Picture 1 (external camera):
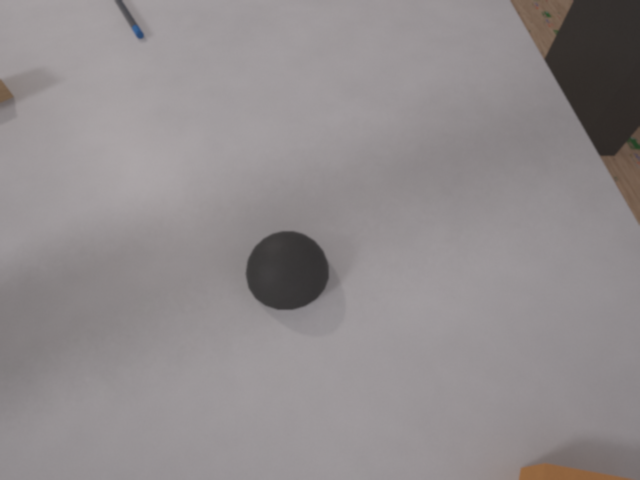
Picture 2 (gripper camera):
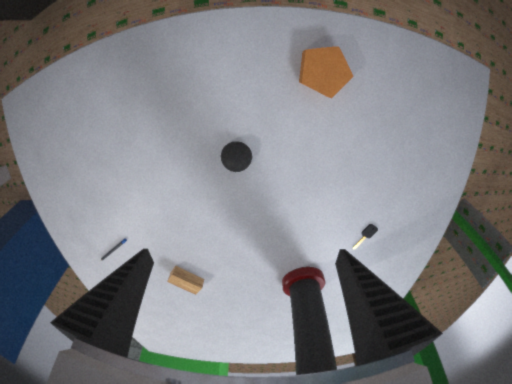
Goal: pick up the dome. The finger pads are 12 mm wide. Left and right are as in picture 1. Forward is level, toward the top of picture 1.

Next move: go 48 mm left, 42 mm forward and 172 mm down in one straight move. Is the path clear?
Yes.
